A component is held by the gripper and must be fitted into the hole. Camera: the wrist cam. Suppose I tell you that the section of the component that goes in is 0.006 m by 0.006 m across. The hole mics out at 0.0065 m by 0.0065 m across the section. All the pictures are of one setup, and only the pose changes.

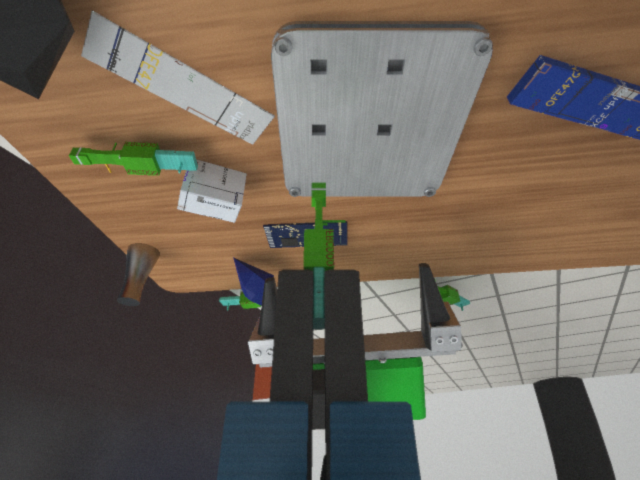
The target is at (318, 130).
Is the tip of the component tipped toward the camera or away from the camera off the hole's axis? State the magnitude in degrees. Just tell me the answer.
0°
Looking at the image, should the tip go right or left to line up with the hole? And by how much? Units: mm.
0 mm
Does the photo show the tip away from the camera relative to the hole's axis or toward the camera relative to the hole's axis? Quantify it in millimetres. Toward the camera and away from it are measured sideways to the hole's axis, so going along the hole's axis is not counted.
0 mm
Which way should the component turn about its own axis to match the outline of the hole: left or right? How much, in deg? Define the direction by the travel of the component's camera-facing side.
0°
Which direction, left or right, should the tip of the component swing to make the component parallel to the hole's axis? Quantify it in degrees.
0°
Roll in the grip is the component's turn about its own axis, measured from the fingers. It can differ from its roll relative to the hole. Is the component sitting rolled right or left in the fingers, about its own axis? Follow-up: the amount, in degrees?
0°
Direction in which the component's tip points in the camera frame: [0.00, -0.82, 0.57]
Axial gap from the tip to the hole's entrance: 36 mm

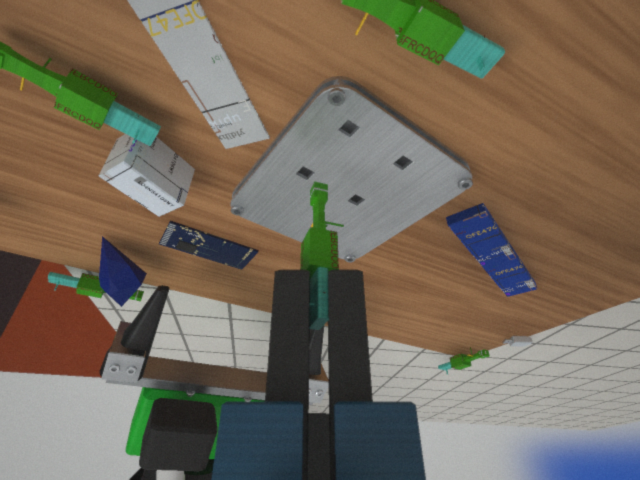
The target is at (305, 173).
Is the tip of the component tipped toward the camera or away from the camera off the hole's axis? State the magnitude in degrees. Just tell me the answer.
Toward, 1°
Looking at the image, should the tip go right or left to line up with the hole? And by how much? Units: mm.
Left, 6 mm
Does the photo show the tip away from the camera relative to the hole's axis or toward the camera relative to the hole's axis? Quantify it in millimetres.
Toward, 9 mm
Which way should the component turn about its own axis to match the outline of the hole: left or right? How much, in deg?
Right, 18°
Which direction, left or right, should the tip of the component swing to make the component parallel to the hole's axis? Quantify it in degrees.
Right, 1°
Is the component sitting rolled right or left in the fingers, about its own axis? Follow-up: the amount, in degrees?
Right, 18°
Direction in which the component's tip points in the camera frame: [0.00, -0.82, 0.57]
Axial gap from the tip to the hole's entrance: 17 mm

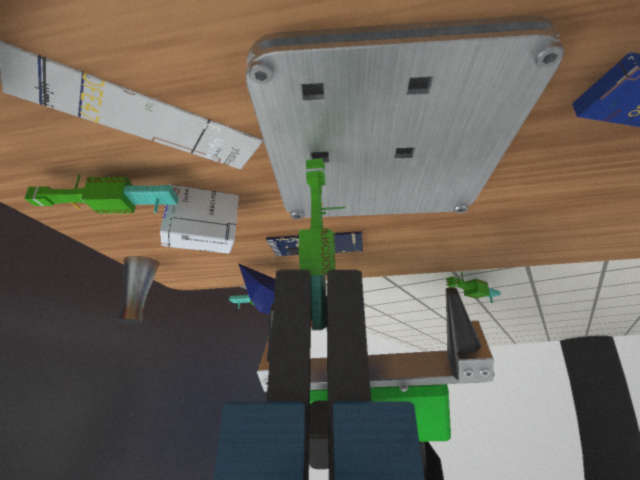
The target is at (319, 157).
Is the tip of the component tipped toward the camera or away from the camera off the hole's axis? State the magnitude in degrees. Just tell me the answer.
Toward, 17°
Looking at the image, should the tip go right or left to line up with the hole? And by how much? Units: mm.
Right, 2 mm
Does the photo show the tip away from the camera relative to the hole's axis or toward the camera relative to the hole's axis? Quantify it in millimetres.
Toward, 1 mm
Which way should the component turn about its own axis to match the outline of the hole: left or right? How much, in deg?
Right, 8°
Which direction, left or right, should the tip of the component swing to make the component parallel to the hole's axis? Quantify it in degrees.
Right, 1°
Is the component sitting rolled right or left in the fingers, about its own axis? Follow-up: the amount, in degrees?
Left, 11°
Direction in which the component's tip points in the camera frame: [-0.02, -0.99, 0.13]
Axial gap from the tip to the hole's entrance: 2 mm

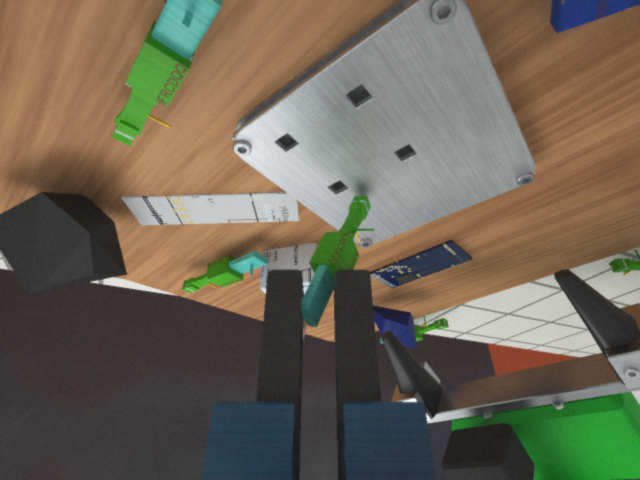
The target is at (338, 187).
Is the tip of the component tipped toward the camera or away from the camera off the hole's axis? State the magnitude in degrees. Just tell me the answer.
Away, 11°
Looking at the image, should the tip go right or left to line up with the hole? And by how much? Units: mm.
Left, 10 mm
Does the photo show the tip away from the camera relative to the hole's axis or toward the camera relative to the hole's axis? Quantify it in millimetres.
Away, 6 mm
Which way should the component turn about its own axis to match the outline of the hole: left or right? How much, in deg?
Left, 15°
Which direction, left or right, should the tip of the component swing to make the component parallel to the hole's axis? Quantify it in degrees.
Left, 22°
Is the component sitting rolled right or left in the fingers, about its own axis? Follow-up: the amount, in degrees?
Left, 21°
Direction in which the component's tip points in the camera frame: [0.38, -0.69, 0.62]
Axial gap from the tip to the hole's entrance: 3 mm

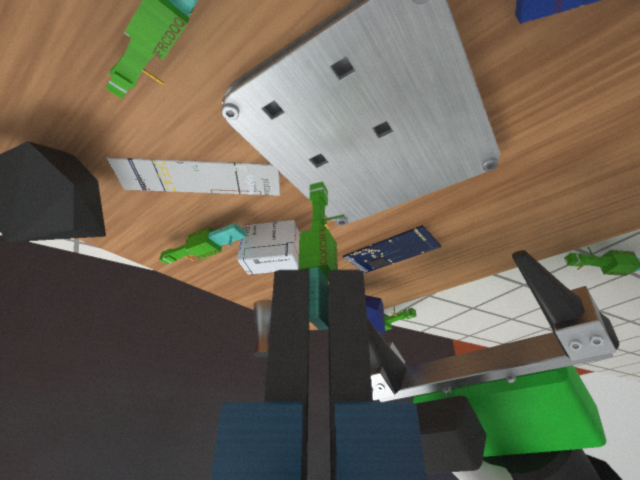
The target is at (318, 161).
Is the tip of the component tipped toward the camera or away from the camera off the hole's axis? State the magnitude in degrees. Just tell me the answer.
0°
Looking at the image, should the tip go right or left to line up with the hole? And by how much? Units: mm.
0 mm
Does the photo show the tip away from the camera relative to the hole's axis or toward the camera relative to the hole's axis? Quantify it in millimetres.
0 mm
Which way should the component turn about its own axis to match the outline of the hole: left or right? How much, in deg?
Left, 13°
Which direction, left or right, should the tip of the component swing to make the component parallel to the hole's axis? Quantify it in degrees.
0°
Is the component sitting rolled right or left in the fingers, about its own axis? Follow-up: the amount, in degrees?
Left, 21°
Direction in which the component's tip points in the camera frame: [0.00, -0.82, 0.57]
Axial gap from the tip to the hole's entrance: 16 mm

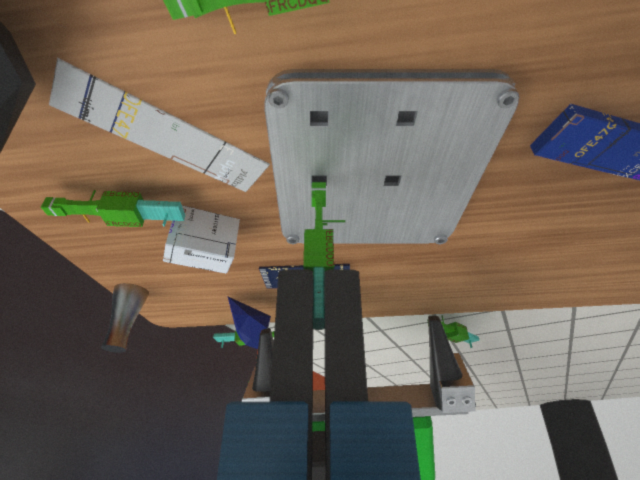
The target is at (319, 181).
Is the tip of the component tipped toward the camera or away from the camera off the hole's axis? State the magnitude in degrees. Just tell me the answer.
0°
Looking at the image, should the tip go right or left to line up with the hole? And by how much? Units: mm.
0 mm
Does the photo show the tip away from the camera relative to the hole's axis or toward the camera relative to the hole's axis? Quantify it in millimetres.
0 mm
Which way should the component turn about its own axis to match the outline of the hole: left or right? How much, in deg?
0°
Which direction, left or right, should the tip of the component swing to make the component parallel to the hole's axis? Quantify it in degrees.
0°
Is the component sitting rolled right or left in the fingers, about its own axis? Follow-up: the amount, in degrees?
0°
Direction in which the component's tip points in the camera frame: [0.00, -0.82, 0.57]
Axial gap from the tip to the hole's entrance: 3 mm
